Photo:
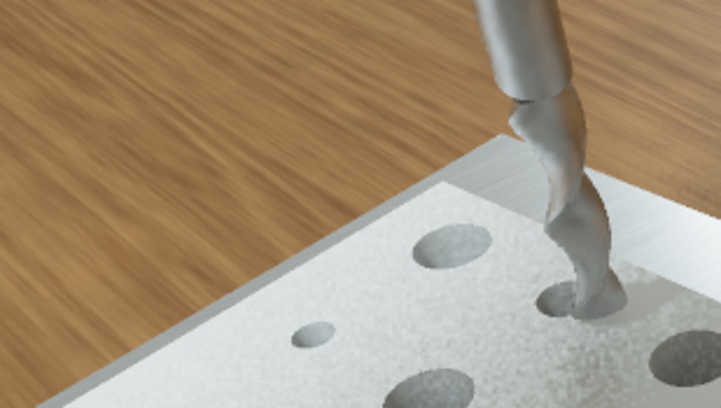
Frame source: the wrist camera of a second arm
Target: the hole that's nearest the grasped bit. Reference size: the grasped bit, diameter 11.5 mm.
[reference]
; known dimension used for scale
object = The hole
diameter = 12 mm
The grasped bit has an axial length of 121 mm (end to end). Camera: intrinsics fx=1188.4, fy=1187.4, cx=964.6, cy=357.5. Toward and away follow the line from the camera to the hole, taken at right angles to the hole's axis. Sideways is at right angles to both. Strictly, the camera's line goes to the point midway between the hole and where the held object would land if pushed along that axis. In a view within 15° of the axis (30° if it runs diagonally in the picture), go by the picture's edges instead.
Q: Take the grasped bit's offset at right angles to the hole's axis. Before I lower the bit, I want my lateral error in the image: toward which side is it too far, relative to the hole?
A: The right.
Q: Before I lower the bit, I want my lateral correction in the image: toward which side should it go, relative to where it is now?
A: The left.
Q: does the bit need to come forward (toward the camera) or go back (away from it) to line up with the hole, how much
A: back, 10.4 mm
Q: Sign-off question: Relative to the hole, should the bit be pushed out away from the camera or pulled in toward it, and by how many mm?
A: Out away from the camera, 10.4 mm
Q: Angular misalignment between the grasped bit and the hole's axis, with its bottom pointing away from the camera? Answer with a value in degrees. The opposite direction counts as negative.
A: 19
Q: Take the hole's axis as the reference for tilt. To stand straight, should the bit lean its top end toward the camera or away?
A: away
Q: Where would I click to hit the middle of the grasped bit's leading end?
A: [599, 307]
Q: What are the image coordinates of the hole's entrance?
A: [565, 298]
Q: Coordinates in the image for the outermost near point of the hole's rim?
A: [570, 315]
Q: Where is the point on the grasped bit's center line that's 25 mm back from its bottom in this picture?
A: [579, 234]
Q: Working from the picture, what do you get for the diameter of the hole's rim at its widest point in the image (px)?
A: 60
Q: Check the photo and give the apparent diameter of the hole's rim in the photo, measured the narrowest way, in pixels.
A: 35
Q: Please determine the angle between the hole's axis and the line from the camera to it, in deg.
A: 53
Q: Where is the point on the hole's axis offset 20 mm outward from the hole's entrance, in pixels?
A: [541, 219]
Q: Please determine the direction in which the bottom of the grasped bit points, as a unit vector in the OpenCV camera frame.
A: [-0.12, 0.49, 0.86]
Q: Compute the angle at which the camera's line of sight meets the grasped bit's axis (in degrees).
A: 33
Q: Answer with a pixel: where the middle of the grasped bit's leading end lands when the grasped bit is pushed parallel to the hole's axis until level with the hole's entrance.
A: [603, 321]
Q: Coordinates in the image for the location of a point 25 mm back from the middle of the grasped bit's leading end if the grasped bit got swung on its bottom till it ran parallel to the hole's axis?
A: [570, 204]
